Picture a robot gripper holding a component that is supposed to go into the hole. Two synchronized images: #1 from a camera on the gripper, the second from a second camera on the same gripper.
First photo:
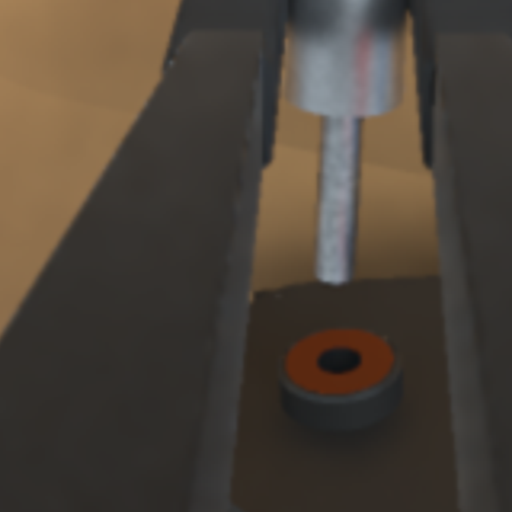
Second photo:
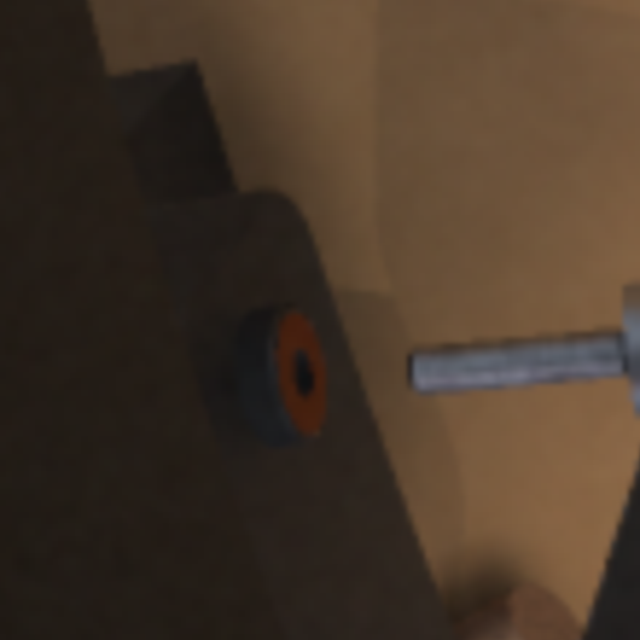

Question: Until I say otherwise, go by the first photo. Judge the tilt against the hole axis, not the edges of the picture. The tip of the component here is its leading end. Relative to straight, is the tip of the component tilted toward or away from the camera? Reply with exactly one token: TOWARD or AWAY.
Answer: TOWARD
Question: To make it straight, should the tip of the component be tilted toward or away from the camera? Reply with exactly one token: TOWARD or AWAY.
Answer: AWAY
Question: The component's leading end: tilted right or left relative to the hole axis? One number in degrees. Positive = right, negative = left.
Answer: -6
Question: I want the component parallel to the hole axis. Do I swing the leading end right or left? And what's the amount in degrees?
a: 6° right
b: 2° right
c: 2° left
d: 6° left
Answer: a
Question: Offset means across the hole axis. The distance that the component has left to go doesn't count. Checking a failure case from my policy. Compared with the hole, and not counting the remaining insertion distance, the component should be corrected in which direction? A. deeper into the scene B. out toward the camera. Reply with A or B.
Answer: A
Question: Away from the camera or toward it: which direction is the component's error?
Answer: Toward the camera.
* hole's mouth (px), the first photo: (339, 360)
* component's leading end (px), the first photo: (333, 278)
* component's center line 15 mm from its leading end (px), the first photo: (341, 126)
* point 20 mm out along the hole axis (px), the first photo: (326, 174)
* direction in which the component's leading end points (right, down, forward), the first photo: [-0.05, 0.98, 0.19]
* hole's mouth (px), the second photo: (302, 373)
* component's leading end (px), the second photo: (410, 371)
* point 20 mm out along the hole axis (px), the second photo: (528, 343)
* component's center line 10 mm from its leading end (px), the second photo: (531, 361)
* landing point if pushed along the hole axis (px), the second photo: (296, 386)
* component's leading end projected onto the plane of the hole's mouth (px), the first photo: (340, 372)
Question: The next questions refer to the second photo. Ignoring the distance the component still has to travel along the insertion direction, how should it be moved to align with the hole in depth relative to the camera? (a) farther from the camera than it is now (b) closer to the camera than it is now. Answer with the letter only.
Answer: a
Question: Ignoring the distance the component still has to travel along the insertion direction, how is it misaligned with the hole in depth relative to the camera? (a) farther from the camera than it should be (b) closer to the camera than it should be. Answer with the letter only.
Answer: b
